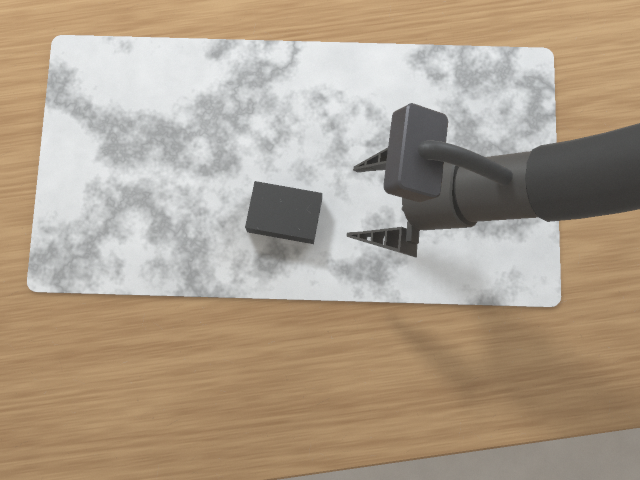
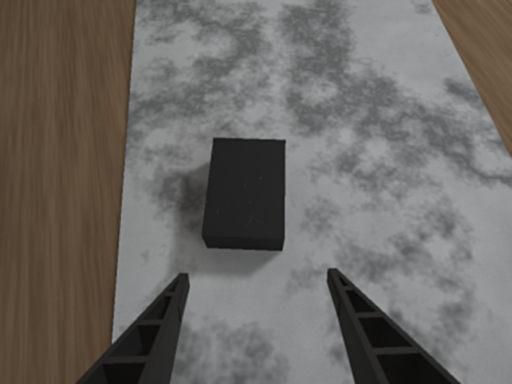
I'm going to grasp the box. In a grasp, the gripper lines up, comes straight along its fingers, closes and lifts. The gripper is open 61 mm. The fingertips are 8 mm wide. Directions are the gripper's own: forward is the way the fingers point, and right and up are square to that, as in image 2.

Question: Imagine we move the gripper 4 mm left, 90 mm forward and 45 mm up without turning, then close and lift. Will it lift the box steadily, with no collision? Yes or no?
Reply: No

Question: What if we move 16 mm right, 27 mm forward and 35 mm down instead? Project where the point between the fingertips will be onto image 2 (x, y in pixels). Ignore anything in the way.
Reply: (287, 298)

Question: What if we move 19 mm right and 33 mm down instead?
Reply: (300, 332)

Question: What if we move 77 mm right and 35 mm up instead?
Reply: (446, 199)

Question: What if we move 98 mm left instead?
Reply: (37, 284)

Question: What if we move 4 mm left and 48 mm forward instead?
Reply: (249, 224)

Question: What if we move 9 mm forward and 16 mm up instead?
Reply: (256, 235)

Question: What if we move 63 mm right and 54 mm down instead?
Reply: (384, 360)

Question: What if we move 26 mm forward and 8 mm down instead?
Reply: (257, 257)
